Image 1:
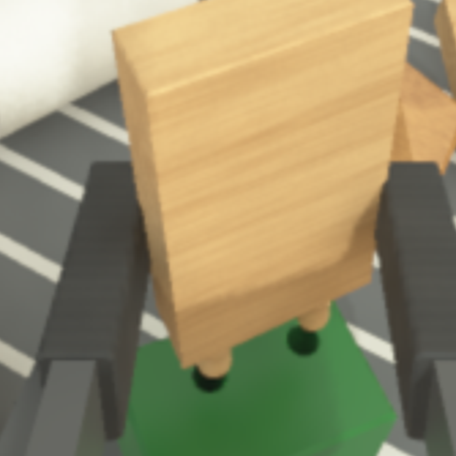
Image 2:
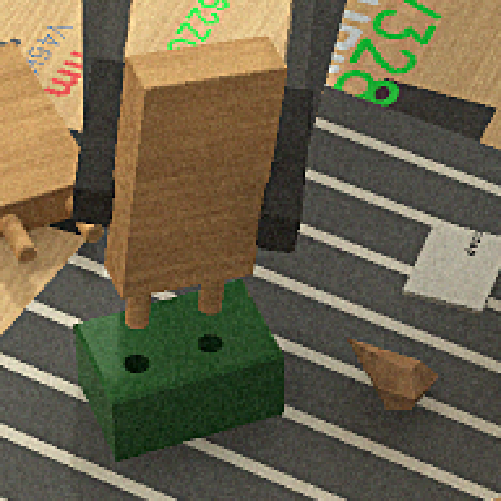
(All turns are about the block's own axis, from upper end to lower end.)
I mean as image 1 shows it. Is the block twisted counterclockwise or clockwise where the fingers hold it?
counterclockwise
